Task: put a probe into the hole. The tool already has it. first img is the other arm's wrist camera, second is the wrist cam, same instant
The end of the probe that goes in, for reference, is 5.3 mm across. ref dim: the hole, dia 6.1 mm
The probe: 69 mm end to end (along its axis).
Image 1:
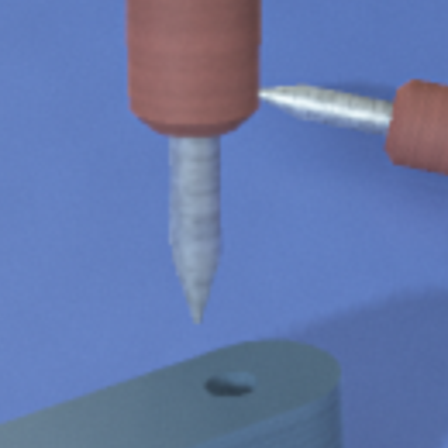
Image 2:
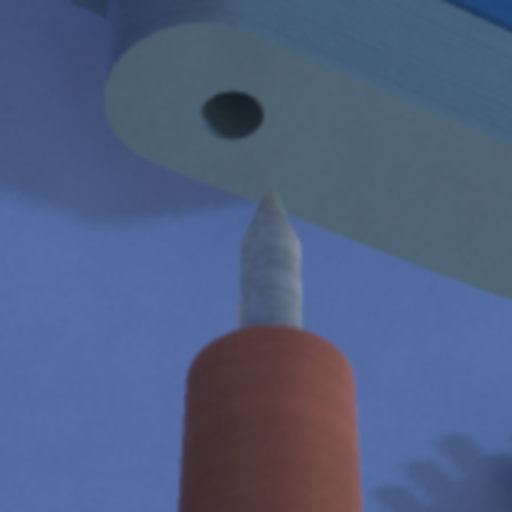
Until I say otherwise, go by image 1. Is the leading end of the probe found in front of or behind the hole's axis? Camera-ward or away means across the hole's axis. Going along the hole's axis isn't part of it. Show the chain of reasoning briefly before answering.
Image 1: tip at (197, 322), hole at (231, 384)
Image 2: tip at (270, 191), hole at (232, 115)
Let g be the gap along the axis, d the offset away from image 1's camera, and s the offset to the right in image 1
s ≈ -3.1 mm
In image 1 it looks 7.0 mm out along the axis: 0.89 g + 0.46 d = 7.0
In image 2 it looks 3.1 mm across the axis (right is positive): -0.87 d - 0.5 s = 3.1
Solving: g = 8.8 mm, d = -1.8 mm
Answer: in front
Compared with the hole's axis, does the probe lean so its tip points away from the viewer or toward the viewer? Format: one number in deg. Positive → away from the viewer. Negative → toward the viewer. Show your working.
Tip at (197, 322)
30 mm back along its center line: (193, 46)
If it were straight, that would be at (169, 49)
The difference has a component of 1.4 px away from the viewer
At about 2.72 px/mm, that's 1.4 / 2.72 = 0.5 mm
Its rear end leans asin(0.5 / 30) = 1° that way, so its tip points toward the viewer
Answer: -1
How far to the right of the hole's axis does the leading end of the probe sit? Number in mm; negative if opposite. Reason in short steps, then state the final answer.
Tip at (197, 322), hole at (231, 384)
Gap along the axis ≈ 8.8 mm
Pushed straight in, it lands at (205, 394)
Its miss has a component of 27.8 px to the left
Scale that way ≈ 8.95 px/mm
Offset = 27.8 / 8.95 = 3.1 mm
Answer: -3.1
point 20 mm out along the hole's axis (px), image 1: (216, 217)
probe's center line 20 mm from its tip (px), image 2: (270, 348)
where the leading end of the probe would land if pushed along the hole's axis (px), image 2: (265, 128)
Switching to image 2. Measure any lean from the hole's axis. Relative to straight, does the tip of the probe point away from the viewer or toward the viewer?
away
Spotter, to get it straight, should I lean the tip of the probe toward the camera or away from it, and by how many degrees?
Toward the camera, 4°
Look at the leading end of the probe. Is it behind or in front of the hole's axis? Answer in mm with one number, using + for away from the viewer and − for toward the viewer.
+1.9
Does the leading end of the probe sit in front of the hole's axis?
no
